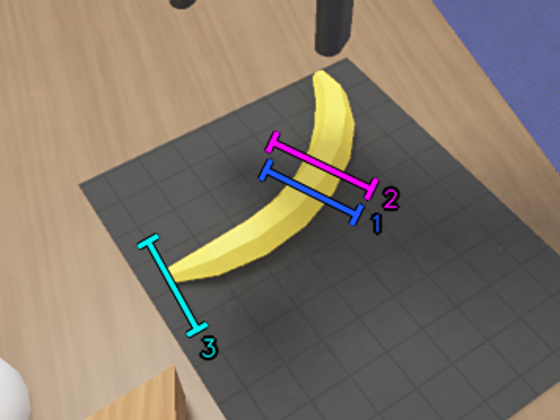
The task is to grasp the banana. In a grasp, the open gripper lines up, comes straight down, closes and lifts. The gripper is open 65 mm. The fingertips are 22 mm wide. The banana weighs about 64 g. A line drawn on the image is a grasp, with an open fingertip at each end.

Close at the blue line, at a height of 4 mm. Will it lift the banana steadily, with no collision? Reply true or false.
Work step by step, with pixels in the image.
Open fingertips: [265, 170] and [356, 214]
Way in: clear.
The fingers overlap it by 18 mm from their tips.
Width at the pads: 26 mm
Once gripped, the pads press on it about 5° from head-on.
Weight: about 64 g
Center of mass: [298, 178], 10 mm horizontally from the middle of where it's gripped
The pads can hold that.
Answer: true
